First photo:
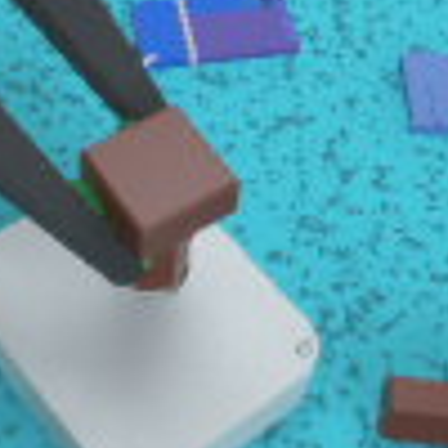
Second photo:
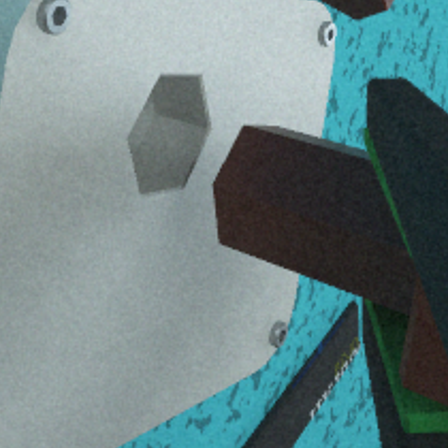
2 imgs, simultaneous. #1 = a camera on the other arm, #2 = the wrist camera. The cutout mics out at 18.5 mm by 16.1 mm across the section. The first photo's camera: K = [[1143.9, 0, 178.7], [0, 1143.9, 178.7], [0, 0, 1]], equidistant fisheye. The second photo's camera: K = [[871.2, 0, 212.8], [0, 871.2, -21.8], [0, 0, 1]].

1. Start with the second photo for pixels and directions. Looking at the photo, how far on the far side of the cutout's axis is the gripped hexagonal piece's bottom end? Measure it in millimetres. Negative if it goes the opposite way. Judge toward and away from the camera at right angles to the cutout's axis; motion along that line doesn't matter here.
4
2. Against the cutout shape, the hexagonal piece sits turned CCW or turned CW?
CW
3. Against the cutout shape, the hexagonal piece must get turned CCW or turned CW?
CCW
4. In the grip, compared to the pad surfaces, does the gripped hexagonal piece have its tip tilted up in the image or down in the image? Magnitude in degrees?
1° up
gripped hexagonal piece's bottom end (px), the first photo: (151, 262)
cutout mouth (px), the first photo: (155, 267)
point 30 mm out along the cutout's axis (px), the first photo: (159, 200)
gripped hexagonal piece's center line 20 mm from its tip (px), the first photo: (155, 219)
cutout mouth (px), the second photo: (172, 133)
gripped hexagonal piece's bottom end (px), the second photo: (246, 181)
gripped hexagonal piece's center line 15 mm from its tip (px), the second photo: (348, 214)
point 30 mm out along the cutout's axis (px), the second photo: (371, 193)
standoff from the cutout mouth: 11 mm
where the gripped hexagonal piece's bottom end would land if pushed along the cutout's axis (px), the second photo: (182, 161)
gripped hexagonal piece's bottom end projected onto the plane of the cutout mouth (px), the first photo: (150, 285)
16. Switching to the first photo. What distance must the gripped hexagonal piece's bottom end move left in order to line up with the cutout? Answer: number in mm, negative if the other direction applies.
-1
